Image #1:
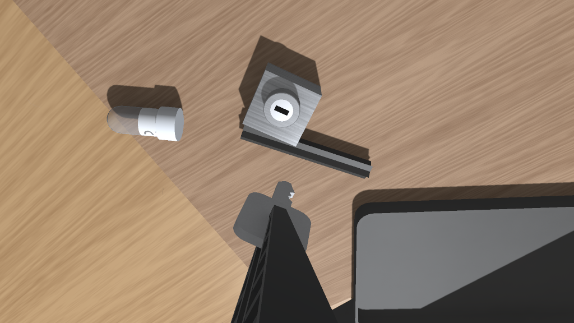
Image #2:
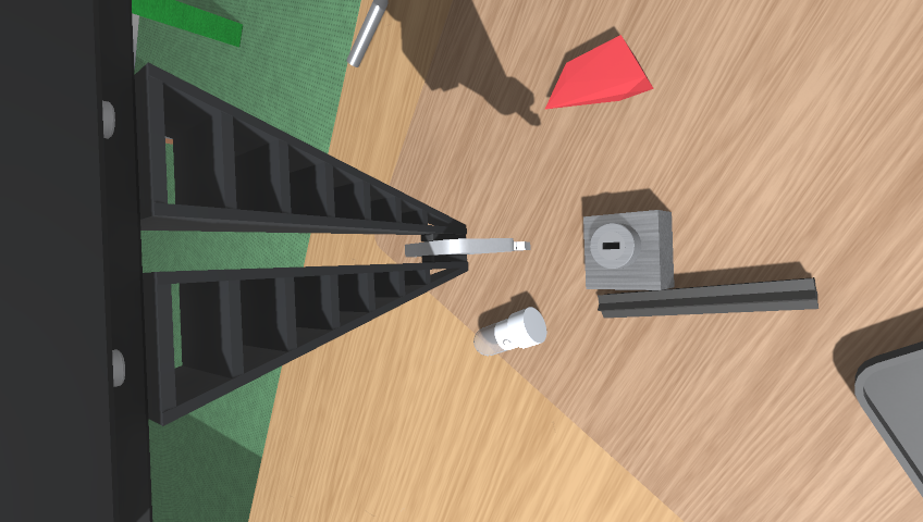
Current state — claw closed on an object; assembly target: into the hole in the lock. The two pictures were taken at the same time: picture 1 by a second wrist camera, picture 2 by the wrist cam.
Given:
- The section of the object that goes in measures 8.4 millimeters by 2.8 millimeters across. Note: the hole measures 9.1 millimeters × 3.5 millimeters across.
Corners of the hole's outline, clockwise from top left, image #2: (602, 242), (619, 241), (620, 248), (602, 249)
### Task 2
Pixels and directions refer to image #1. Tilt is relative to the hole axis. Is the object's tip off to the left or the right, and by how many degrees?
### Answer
The right, 7°
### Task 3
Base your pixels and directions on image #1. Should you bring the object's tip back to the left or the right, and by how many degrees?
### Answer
The left, 7°
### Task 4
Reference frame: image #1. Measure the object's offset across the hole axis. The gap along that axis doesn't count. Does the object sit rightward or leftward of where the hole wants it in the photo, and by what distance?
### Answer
Rightward, 7 mm
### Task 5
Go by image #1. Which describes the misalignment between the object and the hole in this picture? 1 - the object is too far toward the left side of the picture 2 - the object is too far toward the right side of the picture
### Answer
2
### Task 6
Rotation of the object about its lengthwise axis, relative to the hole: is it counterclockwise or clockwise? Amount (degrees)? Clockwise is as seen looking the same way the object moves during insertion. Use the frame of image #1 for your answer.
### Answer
1° counterclockwise
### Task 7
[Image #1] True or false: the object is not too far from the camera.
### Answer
False
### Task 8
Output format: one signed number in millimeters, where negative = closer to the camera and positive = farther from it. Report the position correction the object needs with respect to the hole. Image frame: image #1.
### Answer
-3
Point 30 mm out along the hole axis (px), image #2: (583, 245)
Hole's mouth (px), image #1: (281, 110)
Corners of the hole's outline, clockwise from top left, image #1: (276, 105), (289, 111), (287, 115), (273, 109)
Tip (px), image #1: (287, 184)
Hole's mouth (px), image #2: (611, 245)
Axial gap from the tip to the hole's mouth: 88 mm
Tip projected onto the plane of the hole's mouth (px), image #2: (625, 245)
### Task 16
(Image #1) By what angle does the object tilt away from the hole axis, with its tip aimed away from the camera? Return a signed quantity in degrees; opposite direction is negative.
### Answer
2
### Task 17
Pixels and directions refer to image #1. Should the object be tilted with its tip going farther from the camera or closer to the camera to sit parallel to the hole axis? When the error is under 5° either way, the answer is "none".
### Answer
none
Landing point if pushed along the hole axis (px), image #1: (292, 115)
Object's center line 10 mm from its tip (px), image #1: (283, 195)
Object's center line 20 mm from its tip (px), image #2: (486, 247)
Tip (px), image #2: (527, 246)
